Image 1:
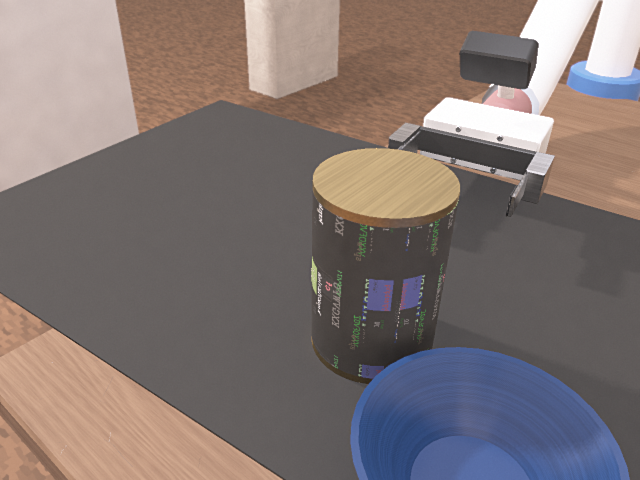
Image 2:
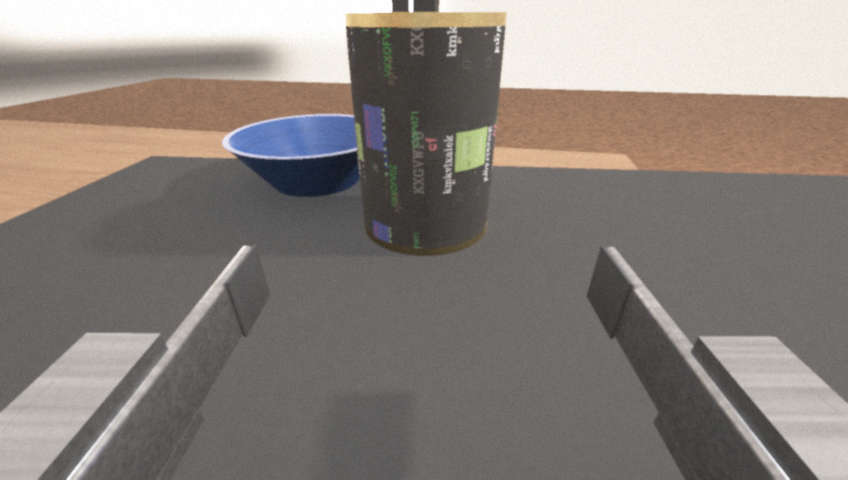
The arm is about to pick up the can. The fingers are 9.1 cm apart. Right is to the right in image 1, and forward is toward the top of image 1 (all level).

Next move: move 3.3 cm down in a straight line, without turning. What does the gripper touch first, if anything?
The table
